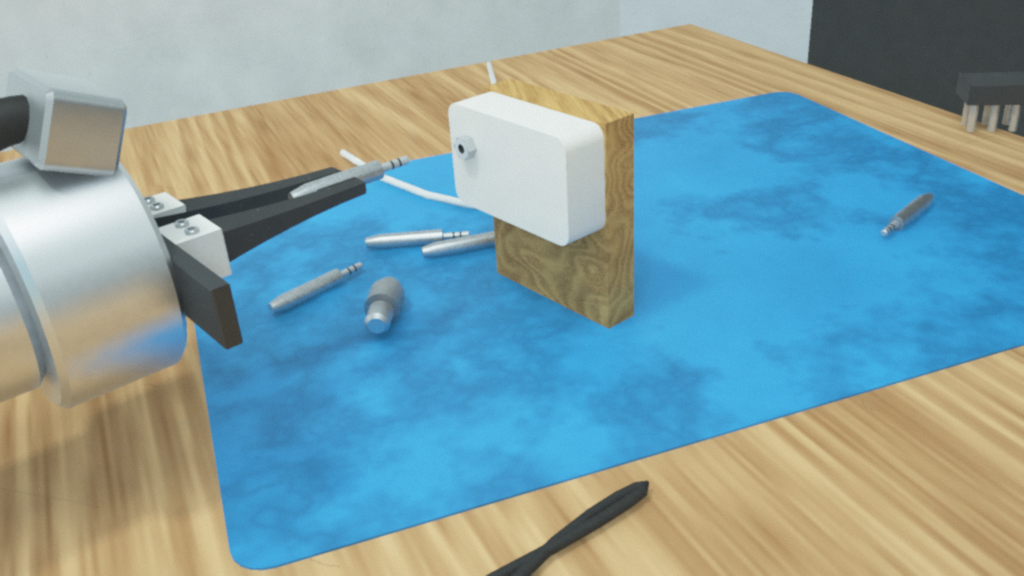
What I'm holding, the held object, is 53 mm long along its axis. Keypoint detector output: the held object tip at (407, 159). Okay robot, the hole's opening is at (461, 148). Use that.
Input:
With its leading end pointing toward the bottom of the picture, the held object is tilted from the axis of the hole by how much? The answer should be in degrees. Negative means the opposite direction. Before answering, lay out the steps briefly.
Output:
Leading end at (407, 159)
30 mm back along its center line: (344, 181)
If it were straight, that would be at (344, 181)
The difference has a component of 0.0 px toward the bottom of the picture
At about 2.63 px/mm, that's 0.0 / 2.63 = 0.0 mm
Its rear end leans asin(0.0 / 30) = 0° that way
=> 0
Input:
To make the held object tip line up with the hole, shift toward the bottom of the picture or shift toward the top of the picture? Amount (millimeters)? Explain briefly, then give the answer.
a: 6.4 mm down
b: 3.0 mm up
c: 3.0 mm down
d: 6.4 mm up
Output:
Leading end at (407, 159), hole at (461, 148)
Gap along the axis ≈ 27.0 mm
Pushed straight in, it lands at (460, 141)
Its miss has a component of 7.3 px toward the top of the picture
Scale that way ≈ 2.42 px/mm
Offset = 7.3 / 2.42 = 3.0 mm
=> c
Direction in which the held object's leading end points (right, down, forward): [0.76, -0.35, 0.55]
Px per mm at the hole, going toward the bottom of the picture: 2.4
